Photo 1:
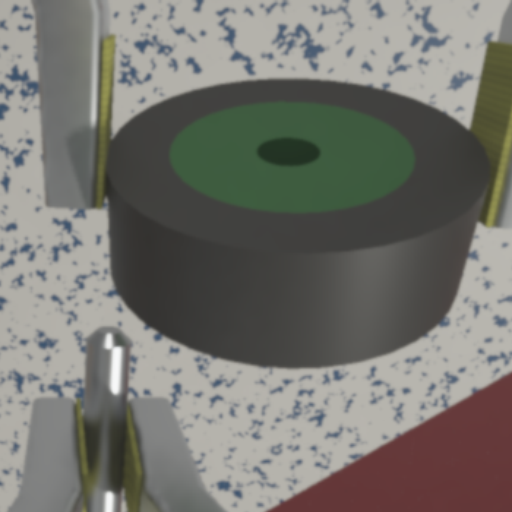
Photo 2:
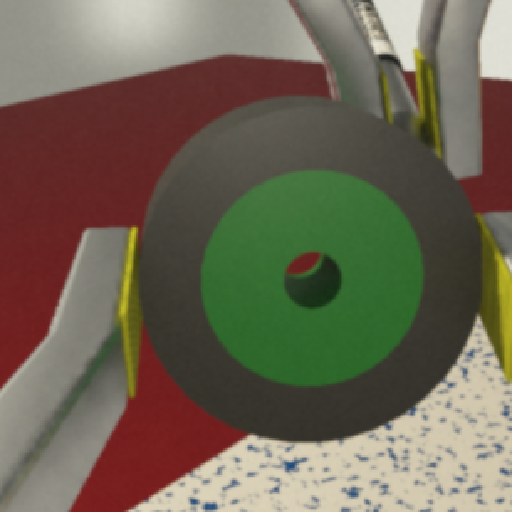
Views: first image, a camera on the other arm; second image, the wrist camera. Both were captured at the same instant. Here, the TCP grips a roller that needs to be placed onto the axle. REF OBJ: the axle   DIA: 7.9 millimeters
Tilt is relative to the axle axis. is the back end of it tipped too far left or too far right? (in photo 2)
right
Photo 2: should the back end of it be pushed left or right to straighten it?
left
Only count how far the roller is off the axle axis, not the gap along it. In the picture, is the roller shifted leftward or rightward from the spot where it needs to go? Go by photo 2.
It's shifted leftward.
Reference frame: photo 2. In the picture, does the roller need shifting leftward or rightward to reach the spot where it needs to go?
It needs shifting rightward.
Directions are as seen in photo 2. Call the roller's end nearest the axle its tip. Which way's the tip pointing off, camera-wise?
Away from the camera.
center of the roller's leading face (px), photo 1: (276, 262)
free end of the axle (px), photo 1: (109, 329)
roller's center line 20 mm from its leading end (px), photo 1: (288, 152)
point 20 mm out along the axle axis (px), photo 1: (114, 215)
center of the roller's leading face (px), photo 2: (295, 249)
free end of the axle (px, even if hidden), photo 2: (433, 196)
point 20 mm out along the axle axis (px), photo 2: (457, 255)
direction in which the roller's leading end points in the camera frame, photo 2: [-0.05, -0.17, 0.98]
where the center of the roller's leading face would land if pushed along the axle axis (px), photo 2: (290, 212)
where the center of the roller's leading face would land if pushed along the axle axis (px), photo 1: (267, 335)
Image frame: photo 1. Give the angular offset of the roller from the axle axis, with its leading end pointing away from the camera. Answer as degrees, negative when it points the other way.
19.1
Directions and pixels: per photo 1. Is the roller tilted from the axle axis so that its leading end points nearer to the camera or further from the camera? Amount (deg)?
further, 19.1°
